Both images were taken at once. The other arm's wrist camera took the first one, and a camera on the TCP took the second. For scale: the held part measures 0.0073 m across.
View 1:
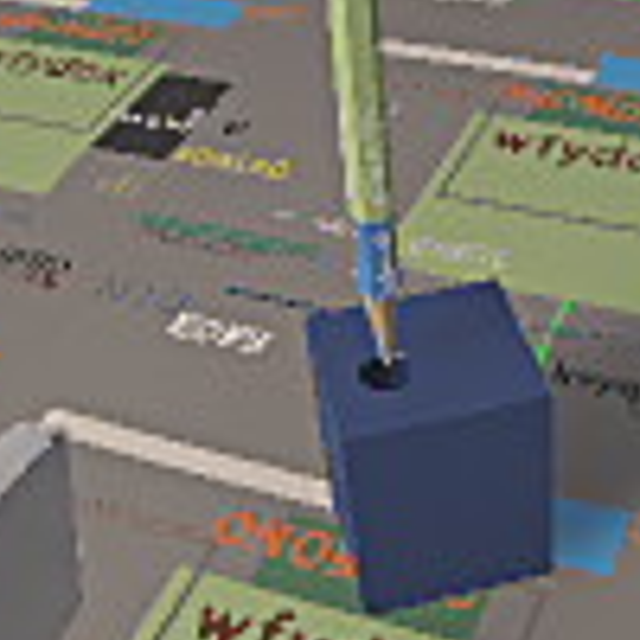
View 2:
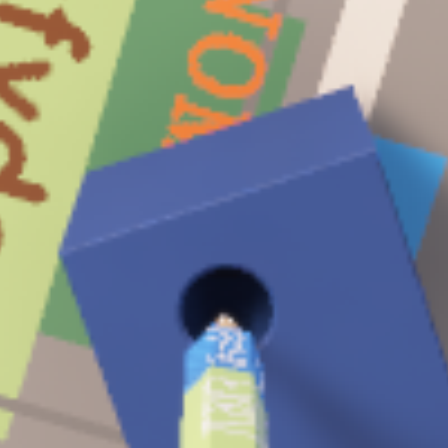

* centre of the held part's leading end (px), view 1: (387, 363)
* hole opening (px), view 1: (387, 371)
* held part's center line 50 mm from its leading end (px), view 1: (363, 121)
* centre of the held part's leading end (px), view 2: (224, 319)
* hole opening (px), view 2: (227, 312)
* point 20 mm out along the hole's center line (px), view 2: (227, 360)
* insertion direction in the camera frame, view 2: [0.00, -0.17, 0.99]
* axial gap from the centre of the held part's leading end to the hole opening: 2.1 mm
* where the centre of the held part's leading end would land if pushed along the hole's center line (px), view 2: (224, 314)
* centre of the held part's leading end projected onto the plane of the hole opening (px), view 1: (388, 372)
